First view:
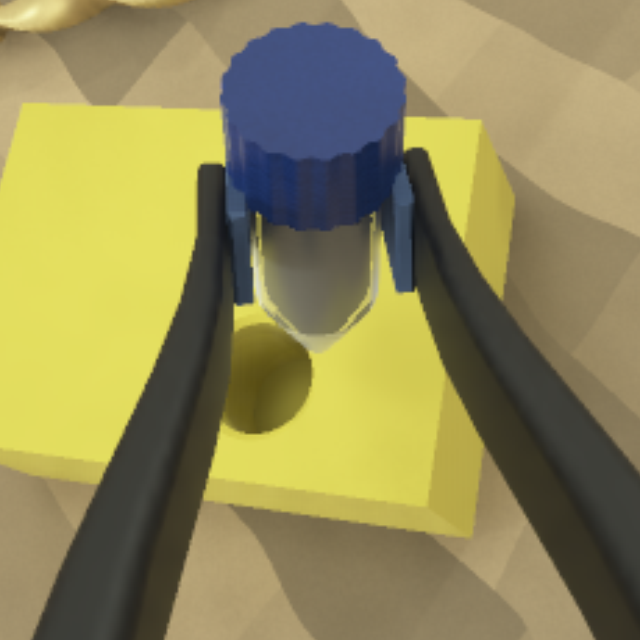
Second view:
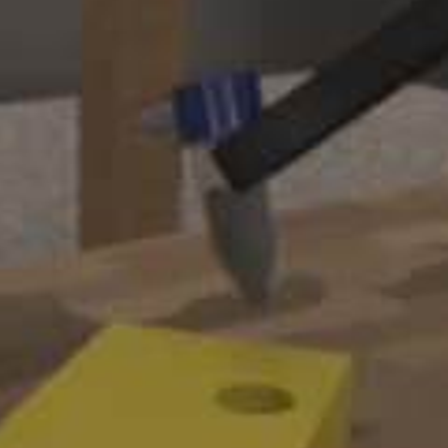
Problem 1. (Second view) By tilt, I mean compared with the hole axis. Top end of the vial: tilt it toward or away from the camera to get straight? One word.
toward
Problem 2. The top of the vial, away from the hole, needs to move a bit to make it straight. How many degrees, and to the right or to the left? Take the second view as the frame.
14° to the right
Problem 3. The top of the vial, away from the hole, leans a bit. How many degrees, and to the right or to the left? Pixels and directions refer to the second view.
14° to the left
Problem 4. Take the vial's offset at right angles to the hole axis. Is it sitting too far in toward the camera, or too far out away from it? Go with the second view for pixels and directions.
Too far out away from it
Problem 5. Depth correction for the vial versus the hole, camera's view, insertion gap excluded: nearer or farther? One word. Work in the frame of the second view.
nearer
